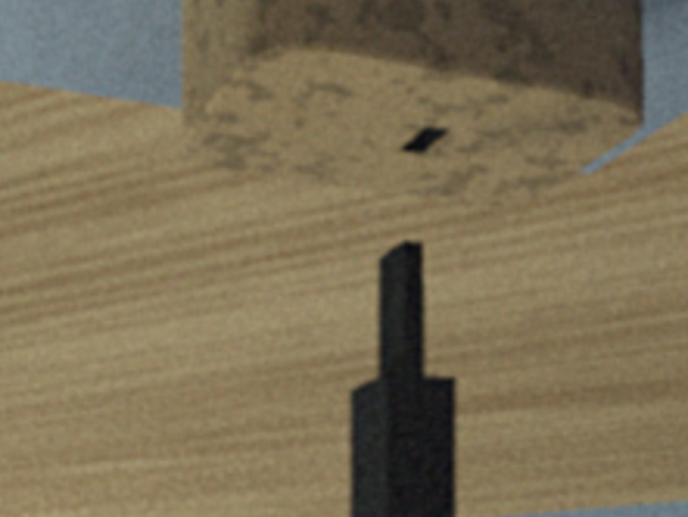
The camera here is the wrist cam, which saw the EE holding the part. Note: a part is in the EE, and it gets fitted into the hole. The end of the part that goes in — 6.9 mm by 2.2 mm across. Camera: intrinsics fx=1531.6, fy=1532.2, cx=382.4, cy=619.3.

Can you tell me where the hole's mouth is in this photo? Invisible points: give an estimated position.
[424, 140]

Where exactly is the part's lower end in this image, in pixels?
[400, 250]

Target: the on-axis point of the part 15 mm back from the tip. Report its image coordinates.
[401, 388]

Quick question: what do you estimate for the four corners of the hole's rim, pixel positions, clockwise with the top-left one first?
[397, 150], [426, 125], [451, 129], [421, 154]

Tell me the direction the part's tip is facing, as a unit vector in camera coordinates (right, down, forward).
[-0.01, -1.00, 0.07]

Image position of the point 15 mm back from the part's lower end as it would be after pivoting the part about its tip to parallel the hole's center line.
[401, 388]

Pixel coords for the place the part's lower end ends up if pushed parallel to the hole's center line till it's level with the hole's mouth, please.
[399, 148]

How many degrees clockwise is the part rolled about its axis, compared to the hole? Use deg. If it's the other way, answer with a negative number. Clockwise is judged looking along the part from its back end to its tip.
0

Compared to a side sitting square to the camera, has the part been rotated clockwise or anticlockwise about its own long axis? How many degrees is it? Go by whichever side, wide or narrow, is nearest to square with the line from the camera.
clockwise, 25 deg
